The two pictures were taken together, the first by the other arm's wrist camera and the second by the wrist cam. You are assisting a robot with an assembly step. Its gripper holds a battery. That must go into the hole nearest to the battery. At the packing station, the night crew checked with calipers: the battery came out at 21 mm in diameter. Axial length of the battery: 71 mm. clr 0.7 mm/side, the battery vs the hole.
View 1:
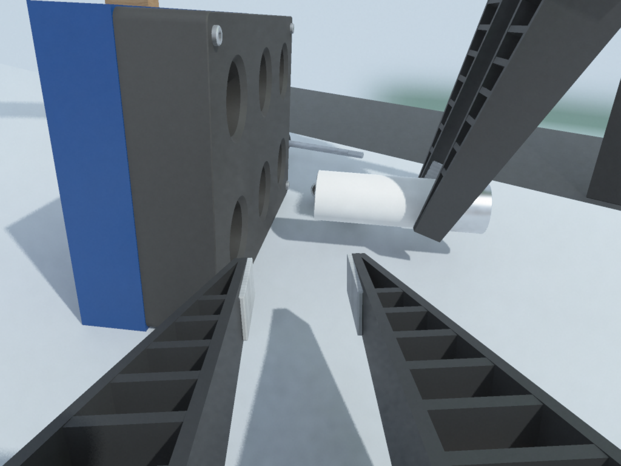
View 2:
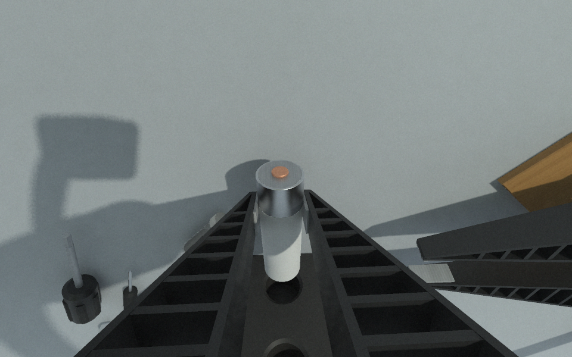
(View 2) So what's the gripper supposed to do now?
It's lined up and straight, so guide it straight in.
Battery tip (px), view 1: (316, 195)
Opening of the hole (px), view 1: (264, 191)
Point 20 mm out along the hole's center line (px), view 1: (311, 195)
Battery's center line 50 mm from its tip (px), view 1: (435, 204)
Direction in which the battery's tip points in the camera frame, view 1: [-0.99, -0.09, 0.08]
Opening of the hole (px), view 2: (282, 284)
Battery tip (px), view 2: (282, 265)
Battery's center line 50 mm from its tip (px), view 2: (280, 206)
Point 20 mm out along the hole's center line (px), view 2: (282, 267)
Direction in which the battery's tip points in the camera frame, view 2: [0.00, 0.78, 0.63]
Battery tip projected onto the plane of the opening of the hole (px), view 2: (282, 284)
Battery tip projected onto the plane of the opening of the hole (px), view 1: (264, 190)
